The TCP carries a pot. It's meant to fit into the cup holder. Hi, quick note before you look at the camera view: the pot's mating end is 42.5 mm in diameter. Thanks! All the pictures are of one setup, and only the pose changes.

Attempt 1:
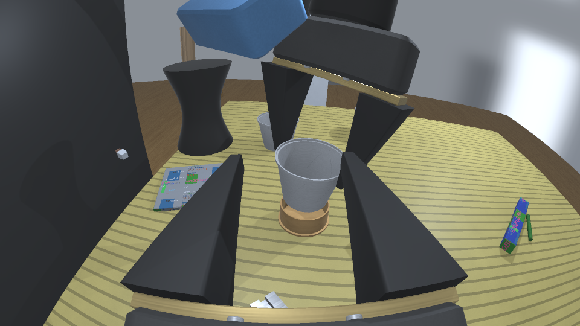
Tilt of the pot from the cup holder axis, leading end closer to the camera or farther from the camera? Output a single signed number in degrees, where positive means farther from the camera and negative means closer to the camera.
3
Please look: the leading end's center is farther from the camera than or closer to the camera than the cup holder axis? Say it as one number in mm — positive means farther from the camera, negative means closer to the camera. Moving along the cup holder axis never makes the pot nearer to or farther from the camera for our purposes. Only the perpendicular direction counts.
-3.4
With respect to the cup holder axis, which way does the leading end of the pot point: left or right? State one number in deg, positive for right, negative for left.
-4

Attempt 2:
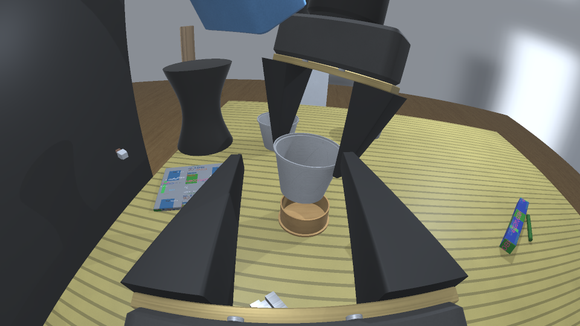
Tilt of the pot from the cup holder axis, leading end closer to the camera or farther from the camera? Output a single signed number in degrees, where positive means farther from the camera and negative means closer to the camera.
-1
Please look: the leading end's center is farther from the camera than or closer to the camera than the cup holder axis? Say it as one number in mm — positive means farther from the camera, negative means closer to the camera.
2.9
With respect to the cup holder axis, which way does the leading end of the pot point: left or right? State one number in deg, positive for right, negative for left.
-4

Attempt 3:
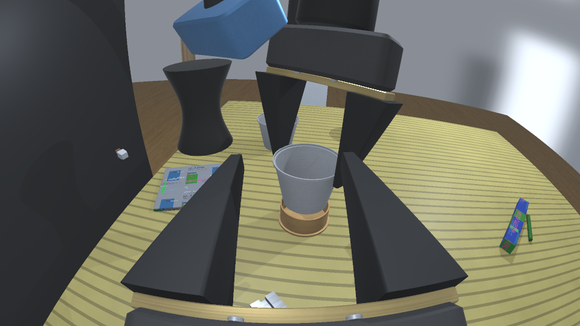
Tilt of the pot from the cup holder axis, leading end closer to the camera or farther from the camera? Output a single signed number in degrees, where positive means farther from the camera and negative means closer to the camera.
0
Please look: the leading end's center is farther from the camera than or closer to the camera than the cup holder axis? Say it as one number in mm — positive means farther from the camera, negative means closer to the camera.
-1.7
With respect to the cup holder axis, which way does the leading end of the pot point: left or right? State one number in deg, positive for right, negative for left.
0

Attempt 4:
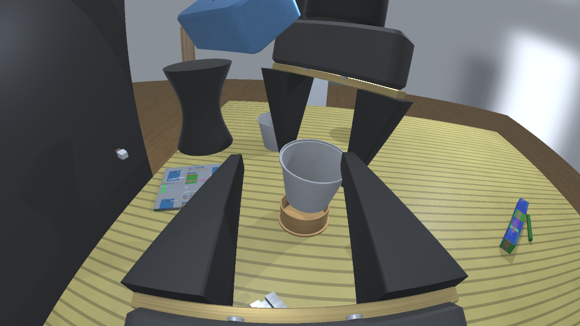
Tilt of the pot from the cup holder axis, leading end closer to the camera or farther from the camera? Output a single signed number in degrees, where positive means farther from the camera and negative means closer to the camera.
5
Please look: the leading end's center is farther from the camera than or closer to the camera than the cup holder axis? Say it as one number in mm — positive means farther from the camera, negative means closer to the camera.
-1.7
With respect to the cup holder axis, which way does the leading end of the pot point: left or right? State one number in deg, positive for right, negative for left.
-5

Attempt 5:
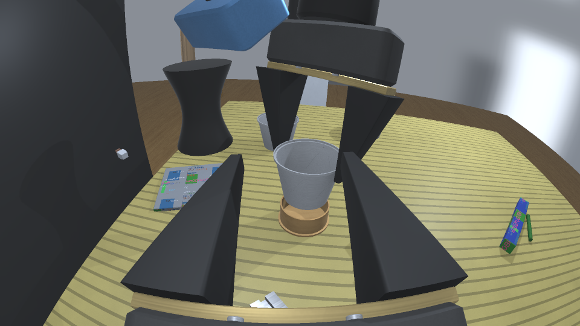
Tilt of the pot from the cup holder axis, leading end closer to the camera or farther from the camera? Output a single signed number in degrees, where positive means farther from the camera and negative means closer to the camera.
0
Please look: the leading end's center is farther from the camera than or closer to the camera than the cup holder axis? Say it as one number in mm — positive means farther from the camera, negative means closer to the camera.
0.0
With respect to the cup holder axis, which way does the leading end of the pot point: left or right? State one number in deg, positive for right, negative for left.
0

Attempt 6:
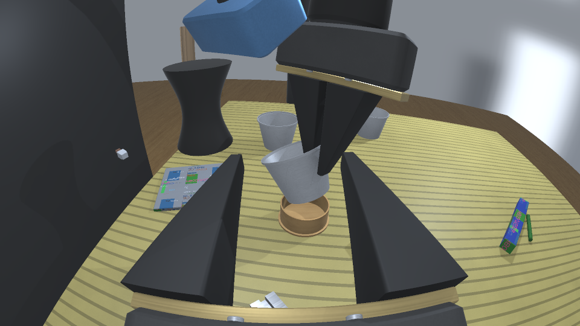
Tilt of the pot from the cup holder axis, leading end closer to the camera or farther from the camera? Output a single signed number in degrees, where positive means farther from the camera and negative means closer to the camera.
-14
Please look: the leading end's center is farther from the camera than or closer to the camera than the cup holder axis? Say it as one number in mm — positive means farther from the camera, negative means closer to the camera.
1.5
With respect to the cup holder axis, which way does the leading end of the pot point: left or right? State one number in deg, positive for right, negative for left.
23

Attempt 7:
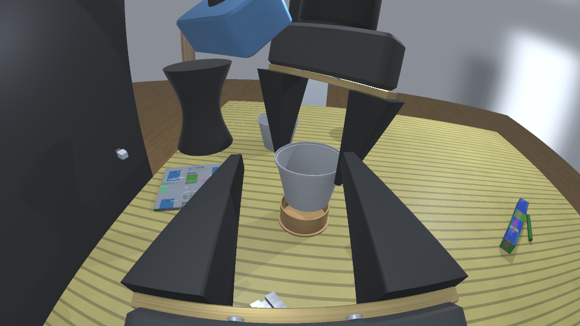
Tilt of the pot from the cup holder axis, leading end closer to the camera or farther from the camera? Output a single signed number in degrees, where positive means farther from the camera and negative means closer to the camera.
-2
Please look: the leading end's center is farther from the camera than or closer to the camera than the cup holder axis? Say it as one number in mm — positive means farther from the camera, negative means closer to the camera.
-0.2
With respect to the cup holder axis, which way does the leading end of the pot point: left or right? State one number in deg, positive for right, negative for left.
1

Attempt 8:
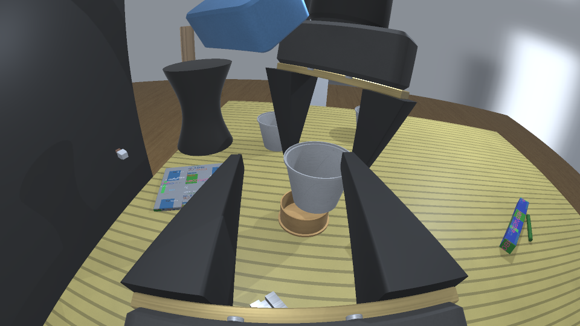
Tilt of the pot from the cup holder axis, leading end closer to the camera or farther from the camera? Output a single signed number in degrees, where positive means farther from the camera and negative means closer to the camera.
0
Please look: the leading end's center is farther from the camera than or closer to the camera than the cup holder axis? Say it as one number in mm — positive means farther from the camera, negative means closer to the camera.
-3.3
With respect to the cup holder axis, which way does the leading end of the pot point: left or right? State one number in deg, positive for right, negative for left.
0
